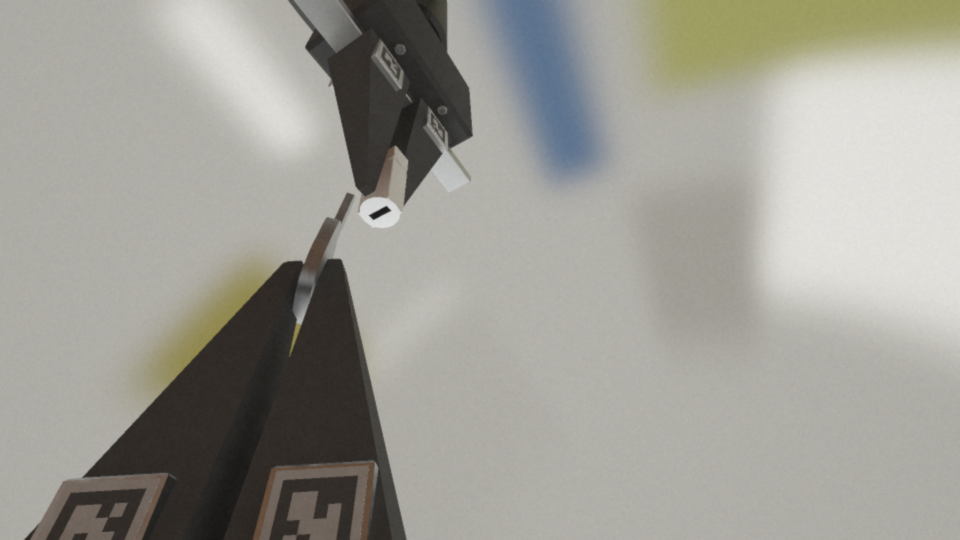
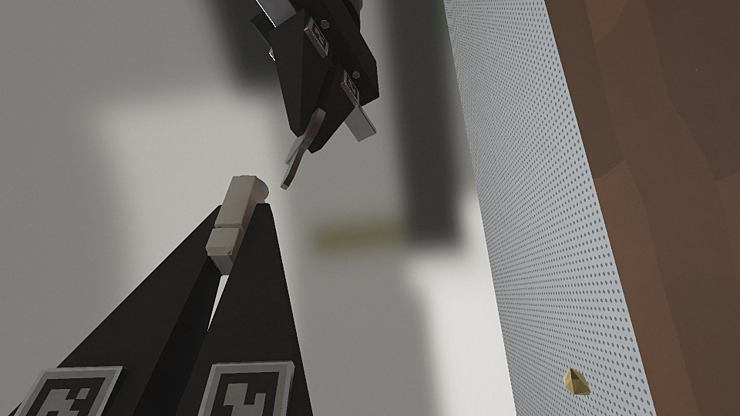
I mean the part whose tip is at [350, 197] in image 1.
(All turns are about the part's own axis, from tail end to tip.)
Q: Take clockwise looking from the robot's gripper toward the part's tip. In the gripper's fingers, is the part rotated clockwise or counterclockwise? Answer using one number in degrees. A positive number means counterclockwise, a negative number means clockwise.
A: -24

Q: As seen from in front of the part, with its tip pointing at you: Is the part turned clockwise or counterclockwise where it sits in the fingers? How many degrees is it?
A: counterclockwise, 24°
